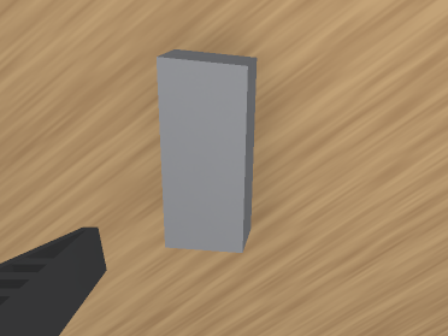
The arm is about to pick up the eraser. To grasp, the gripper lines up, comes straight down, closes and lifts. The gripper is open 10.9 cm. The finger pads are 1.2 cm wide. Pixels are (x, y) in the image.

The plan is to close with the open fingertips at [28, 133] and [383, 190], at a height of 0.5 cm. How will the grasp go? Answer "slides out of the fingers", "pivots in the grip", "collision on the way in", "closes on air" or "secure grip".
secure grip
